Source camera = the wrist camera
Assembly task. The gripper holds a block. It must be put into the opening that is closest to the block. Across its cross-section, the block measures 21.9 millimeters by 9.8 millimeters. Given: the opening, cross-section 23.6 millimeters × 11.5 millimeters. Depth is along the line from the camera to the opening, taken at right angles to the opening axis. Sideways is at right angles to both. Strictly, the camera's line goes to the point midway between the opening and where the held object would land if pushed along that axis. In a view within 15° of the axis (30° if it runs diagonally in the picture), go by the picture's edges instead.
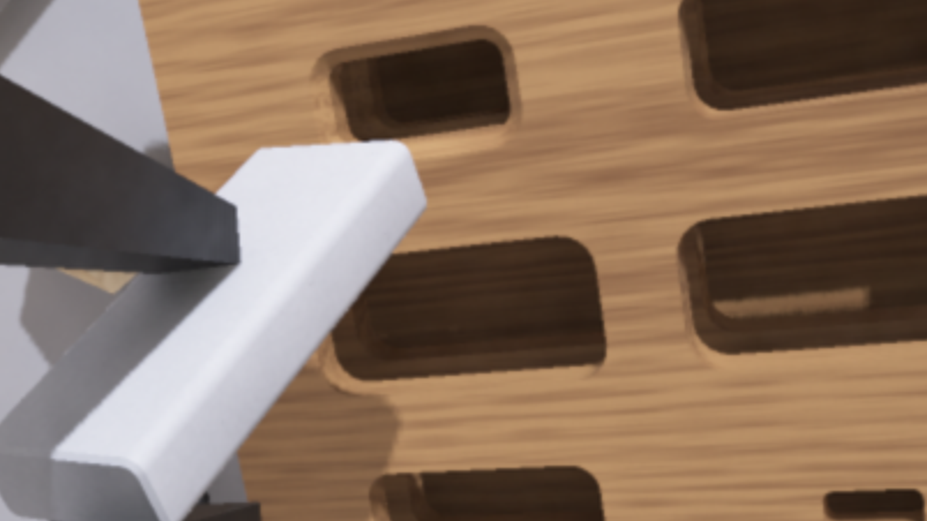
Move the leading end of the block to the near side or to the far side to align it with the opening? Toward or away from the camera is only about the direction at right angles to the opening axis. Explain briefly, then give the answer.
Tip at (340,178), opening at (413,98)
Gap along the axis ≈ 20.1 mm
Pushed straight in, it lands at (393,146)
Its miss has a component of 40.7 px to the far side
Scale that way ≈ 7.4 px/mm
Offset = 40.7 / 7.4 = 5.5 mm
Answer: near side

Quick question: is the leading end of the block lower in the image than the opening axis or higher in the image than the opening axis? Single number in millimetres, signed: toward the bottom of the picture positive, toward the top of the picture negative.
4.0

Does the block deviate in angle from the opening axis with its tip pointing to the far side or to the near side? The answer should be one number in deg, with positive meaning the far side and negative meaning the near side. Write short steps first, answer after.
Tip at (340,178)
50 mm back along its center line: (102,454)
If it were straight, that would be at (149,295)
The difference has a component of 147.0 px to the far side
At about 8.95 px/mm, that's 147.0 / 8.95 = 16.4 mm
Its back end leans asin(16.4 / 50) = 19° that way, so its tip points to the near side
Answer: -19

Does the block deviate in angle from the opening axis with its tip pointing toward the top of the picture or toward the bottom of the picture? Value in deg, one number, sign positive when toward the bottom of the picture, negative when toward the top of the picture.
-13

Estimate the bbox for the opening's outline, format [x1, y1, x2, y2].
[319, 37, 510, 154]

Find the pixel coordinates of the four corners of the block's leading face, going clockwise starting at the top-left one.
(258,150), (405,142), (427,207), (282,211)

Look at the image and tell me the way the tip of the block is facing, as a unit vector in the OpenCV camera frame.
[0.48, -0.62, 0.61]

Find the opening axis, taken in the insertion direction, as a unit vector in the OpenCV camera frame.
[0.37, -0.33, 0.87]

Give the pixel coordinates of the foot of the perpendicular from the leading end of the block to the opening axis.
(361,126)
